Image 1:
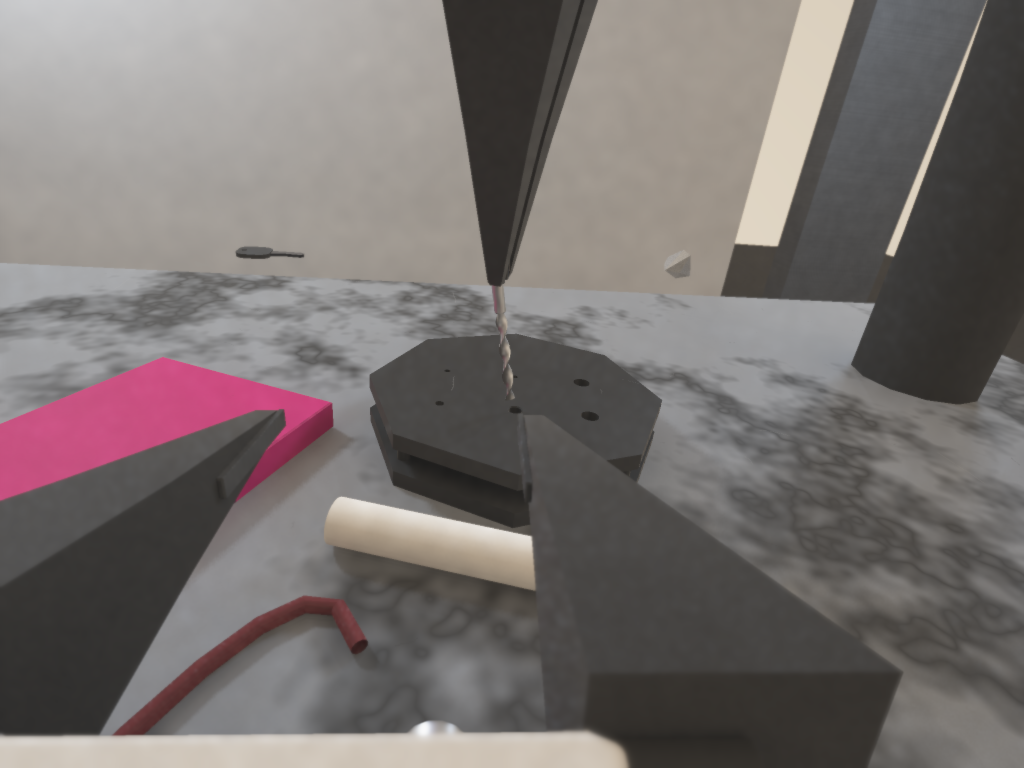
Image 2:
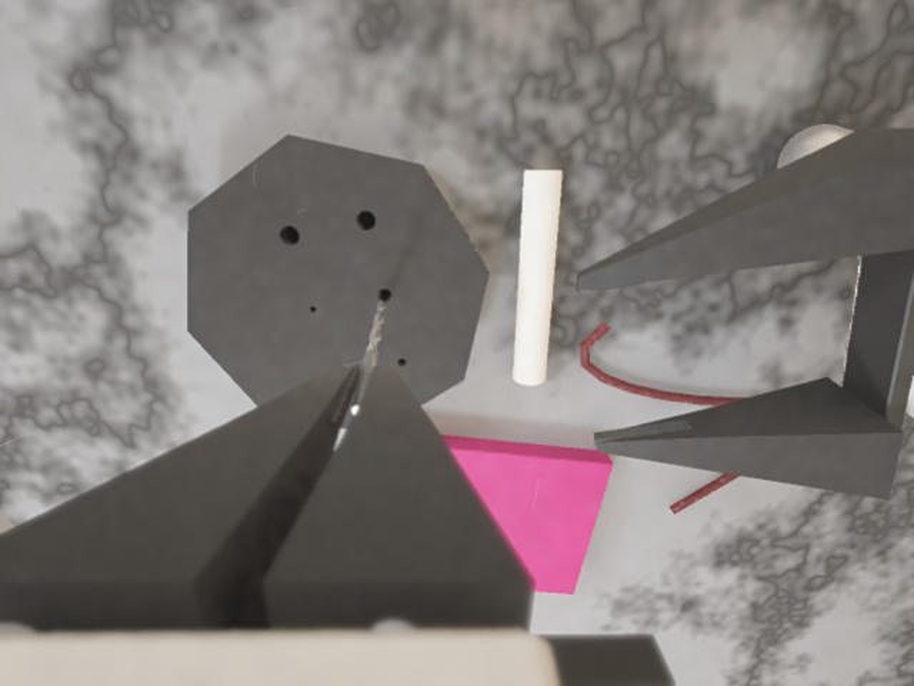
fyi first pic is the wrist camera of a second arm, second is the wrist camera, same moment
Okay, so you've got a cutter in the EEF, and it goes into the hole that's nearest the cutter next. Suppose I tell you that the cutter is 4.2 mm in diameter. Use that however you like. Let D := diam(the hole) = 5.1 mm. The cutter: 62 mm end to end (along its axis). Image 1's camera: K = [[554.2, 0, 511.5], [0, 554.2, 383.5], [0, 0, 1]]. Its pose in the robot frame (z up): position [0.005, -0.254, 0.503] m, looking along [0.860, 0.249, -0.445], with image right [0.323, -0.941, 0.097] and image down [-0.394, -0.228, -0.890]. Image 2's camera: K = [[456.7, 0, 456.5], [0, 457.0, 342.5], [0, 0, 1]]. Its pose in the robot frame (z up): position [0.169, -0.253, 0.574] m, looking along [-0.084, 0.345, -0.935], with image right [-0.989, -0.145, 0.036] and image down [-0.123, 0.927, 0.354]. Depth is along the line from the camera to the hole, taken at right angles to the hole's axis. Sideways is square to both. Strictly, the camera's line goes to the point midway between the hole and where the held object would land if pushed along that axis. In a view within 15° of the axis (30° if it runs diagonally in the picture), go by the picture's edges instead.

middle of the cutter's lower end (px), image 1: [509, 398]
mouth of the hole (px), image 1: [515, 409]
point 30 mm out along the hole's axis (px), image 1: [523, 336]
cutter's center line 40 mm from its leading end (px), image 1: [498, 296]
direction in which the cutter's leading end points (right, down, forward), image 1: [0.10, 0.91, 0.41]
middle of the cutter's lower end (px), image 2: [383, 304]
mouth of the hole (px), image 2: [385, 295]
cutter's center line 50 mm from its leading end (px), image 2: [365, 384]
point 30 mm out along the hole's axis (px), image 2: [374, 319]
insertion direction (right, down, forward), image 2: [-0.04, -0.35, 0.93]
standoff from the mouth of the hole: 4.1 mm
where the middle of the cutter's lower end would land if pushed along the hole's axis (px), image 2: [384, 301]
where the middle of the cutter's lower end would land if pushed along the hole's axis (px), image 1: [508, 408]

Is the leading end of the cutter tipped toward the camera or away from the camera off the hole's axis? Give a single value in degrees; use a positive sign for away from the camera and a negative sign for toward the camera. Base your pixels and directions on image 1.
-2

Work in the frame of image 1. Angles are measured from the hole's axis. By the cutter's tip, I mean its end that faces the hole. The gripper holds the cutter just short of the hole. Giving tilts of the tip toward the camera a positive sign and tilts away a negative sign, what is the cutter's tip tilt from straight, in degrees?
+2°

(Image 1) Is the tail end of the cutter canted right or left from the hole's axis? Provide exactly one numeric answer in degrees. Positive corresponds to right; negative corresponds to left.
-11

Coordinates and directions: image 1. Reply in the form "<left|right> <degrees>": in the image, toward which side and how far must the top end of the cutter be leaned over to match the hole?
right 11

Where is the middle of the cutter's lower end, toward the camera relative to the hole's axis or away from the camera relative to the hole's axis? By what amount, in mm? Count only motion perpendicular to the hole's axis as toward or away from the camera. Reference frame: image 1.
away, 0.6 mm

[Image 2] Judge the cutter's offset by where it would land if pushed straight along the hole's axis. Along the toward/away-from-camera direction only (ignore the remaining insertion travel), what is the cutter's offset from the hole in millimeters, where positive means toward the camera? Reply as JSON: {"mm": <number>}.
{"mm": -2.5}

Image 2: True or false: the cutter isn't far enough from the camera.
False

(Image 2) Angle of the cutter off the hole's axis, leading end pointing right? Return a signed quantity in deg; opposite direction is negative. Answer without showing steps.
-5
